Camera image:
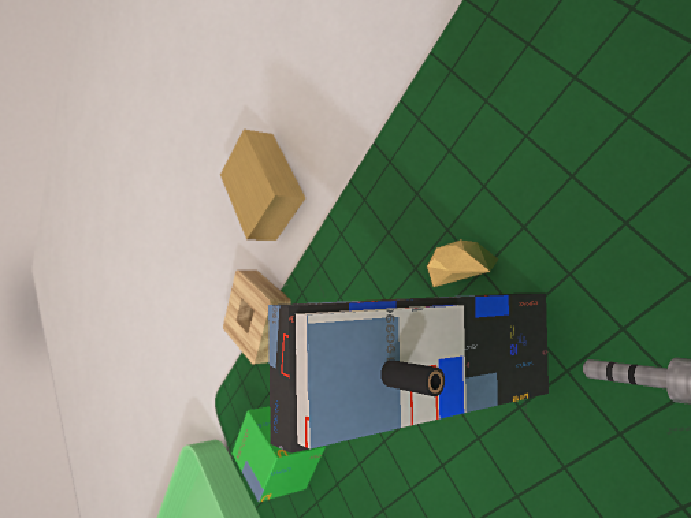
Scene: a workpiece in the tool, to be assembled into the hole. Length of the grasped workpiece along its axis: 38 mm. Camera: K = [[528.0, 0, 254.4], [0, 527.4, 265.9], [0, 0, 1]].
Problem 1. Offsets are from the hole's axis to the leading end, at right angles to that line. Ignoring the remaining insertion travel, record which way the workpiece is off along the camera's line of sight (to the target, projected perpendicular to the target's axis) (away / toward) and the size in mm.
Toward, 4.4 mm

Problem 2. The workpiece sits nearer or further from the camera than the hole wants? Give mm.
Nearer, 4.4 mm.

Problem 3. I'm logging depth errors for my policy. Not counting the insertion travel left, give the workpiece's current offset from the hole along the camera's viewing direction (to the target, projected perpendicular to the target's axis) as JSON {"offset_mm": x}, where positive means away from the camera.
{"offset_mm": -4.4}

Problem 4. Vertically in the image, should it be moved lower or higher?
Lower
